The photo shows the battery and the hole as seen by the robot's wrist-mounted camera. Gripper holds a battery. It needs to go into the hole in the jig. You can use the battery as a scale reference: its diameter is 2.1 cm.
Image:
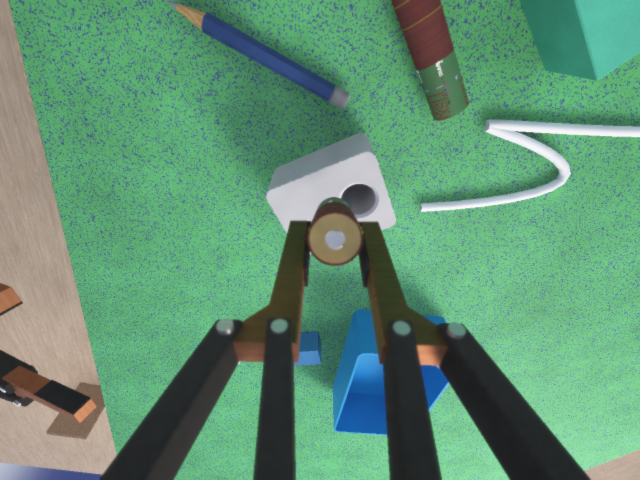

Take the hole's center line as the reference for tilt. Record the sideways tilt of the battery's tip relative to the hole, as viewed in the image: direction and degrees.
Left, 2°
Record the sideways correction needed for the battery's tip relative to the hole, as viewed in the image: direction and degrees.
Right, 2°
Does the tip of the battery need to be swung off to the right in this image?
Yes.
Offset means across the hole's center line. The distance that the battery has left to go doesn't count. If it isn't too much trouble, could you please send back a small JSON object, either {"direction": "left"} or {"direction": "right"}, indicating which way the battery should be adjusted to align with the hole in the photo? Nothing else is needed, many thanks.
{"direction": "right"}
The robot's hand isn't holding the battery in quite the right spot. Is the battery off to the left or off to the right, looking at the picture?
It's off to the left.
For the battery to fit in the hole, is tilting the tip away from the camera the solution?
No
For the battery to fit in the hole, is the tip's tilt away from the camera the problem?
Yes
